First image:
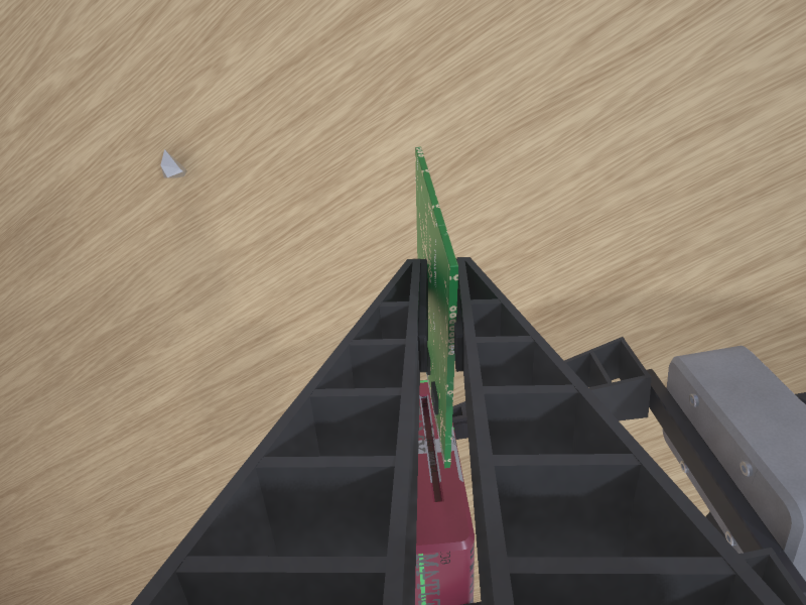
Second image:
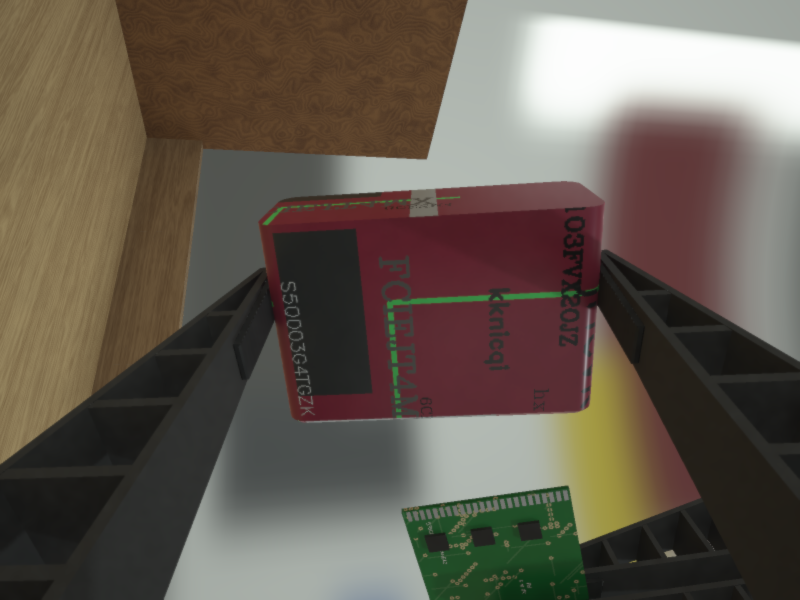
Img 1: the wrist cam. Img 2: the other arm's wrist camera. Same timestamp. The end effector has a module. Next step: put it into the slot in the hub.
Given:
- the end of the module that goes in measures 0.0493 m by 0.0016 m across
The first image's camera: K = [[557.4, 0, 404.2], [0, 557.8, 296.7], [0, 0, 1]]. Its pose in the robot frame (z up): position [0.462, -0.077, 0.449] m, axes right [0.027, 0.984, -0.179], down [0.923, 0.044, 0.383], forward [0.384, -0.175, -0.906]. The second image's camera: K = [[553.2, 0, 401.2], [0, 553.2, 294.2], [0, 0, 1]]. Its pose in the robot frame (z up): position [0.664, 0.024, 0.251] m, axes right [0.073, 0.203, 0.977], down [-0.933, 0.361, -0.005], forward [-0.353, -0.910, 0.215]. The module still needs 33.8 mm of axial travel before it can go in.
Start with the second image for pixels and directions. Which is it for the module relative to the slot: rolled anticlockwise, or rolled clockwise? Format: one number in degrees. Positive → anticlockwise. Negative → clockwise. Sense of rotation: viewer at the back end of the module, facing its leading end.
3
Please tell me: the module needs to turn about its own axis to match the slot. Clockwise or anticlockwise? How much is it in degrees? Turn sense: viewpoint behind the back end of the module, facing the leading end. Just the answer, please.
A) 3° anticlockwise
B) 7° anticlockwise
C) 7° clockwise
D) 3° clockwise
D
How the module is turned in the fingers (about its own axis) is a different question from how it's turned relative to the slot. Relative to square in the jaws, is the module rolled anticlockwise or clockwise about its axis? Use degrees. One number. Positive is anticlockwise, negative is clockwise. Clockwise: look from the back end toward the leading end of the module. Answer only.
8
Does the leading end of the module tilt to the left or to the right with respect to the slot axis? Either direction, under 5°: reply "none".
Left
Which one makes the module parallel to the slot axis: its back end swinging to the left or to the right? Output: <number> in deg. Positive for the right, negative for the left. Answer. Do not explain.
-11
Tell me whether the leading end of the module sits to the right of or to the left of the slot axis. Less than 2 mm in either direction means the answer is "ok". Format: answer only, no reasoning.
Right
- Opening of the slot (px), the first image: (430, 442)
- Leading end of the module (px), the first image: (433, 395)
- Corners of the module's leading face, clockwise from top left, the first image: (419, 338), (424, 338), (450, 466), (444, 466)
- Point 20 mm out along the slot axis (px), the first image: (428, 398)
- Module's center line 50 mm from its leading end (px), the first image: (433, 262)
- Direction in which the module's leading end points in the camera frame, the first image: [0.03, 0.75, 0.66]
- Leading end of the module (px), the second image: (482, 498)
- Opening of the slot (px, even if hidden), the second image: (427, 401)
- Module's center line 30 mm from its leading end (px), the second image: (501, 572)
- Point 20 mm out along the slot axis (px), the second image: (430, 461)
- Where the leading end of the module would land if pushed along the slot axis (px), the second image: (481, 400)
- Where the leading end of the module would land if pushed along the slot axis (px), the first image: (435, 474)
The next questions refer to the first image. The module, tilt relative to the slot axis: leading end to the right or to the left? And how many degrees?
Left, 1°
